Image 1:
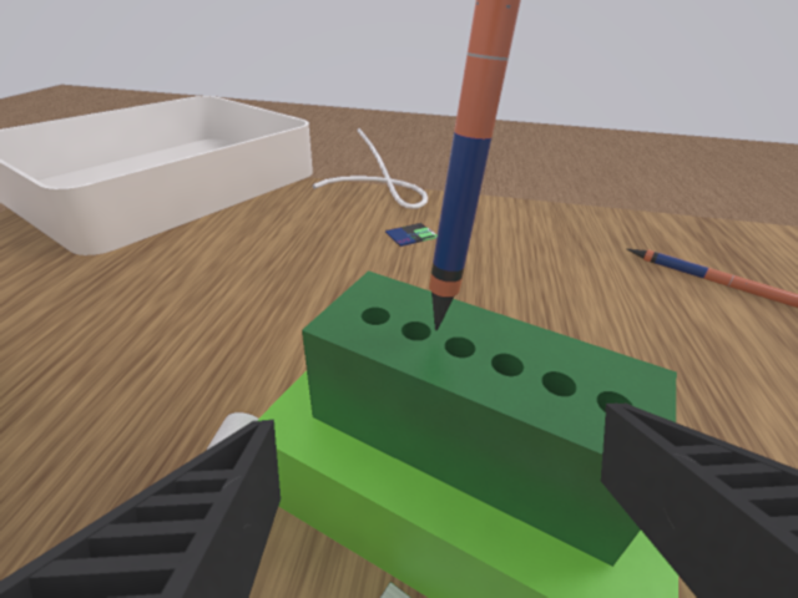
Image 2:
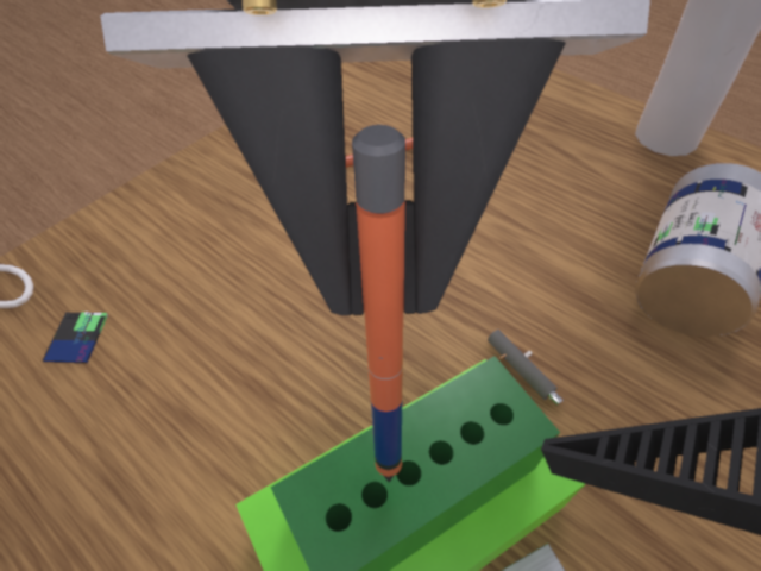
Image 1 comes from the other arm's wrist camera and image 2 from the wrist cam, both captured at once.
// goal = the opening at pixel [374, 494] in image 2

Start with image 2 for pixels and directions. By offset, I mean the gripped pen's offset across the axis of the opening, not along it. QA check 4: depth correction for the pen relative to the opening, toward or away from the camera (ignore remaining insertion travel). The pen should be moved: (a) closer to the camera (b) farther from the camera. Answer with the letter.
a
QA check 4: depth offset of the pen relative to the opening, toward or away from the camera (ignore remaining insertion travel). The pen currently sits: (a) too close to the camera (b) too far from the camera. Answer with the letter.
b
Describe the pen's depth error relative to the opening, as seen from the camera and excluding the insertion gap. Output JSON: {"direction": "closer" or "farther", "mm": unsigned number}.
{"direction": "farther", "mm": 3.4}
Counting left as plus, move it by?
4.6 mm
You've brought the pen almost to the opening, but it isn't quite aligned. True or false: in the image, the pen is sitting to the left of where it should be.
False
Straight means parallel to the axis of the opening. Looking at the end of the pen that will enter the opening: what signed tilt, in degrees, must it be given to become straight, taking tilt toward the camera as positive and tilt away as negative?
-5.2°
